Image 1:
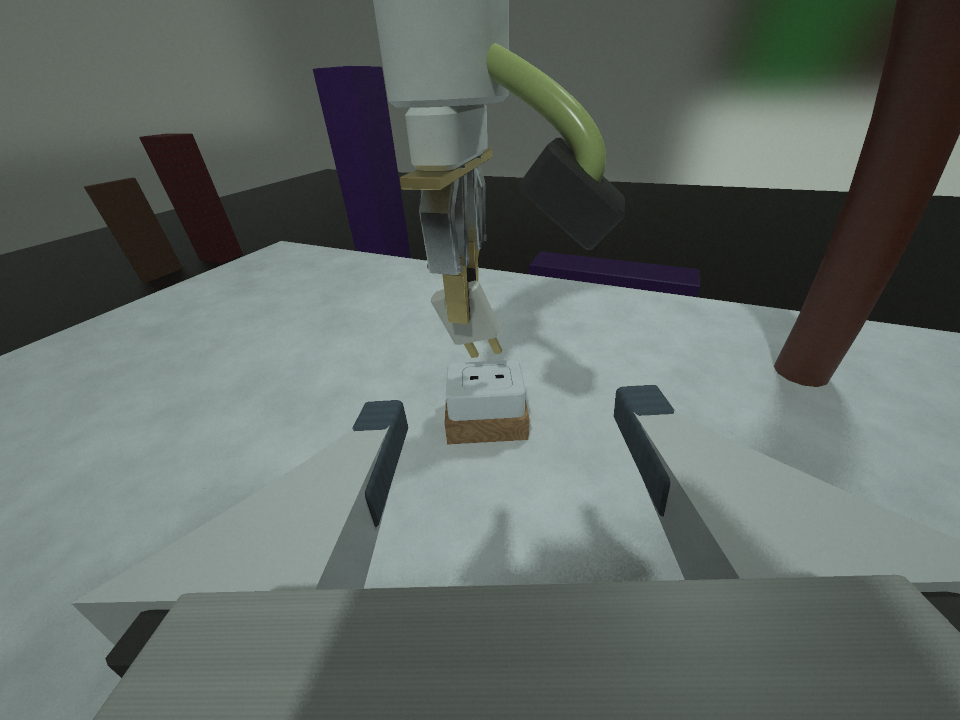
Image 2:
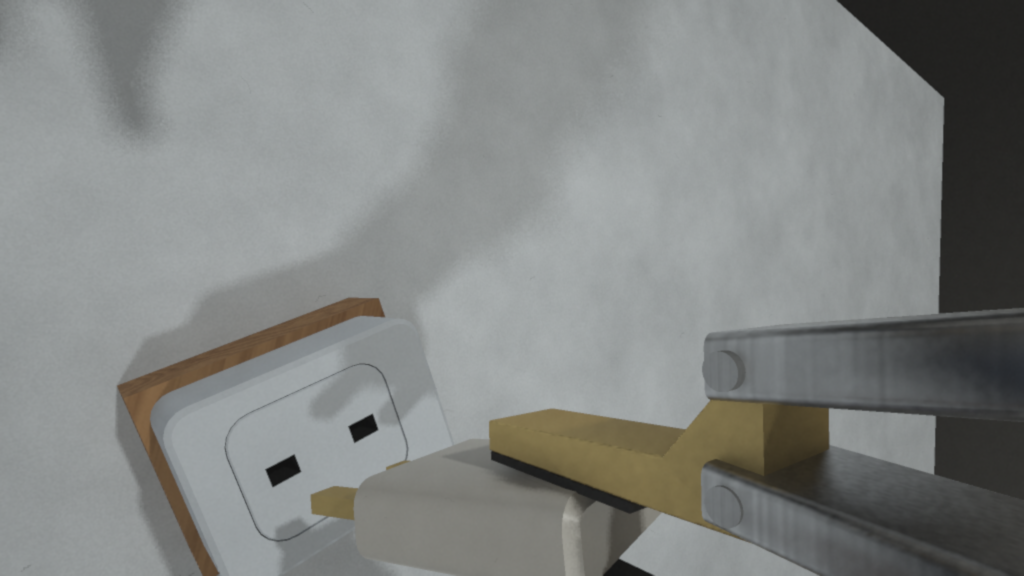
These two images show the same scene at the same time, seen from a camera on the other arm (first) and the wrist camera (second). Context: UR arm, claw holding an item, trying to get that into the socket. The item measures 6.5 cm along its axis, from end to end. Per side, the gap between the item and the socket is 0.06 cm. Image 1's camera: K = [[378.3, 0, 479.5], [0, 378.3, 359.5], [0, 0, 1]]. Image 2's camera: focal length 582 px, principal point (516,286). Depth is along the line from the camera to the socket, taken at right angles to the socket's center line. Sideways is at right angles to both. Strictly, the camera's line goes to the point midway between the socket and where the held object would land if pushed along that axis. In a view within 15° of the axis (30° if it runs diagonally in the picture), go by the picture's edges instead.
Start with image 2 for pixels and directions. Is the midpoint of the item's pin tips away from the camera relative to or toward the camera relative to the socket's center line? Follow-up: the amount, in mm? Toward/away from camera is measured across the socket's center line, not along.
away, 2.8 mm

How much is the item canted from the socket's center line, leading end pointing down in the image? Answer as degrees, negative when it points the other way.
17

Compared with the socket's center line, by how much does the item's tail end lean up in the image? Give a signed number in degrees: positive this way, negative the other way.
17

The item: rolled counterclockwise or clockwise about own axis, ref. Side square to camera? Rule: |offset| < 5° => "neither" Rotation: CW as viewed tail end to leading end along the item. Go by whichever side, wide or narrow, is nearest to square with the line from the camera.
counterclockwise

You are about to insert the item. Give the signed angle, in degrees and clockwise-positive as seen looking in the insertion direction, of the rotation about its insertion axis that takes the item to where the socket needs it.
-19°

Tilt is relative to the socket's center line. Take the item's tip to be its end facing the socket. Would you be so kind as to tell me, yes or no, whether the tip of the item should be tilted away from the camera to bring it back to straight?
Yes

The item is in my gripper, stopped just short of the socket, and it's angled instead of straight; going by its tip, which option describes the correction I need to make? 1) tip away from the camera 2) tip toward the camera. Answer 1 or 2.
1
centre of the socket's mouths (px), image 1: (486,377)
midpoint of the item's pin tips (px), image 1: (486,354)
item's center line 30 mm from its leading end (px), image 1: (472,326)
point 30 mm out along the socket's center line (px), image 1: (485,348)
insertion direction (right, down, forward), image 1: [0.04, 0.81, 0.59]
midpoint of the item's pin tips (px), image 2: (360,484)
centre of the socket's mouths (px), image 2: (325,448)
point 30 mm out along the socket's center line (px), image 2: (374,477)
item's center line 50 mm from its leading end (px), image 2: (553,503)
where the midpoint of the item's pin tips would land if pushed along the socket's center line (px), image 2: (327,463)
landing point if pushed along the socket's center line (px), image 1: (487,374)
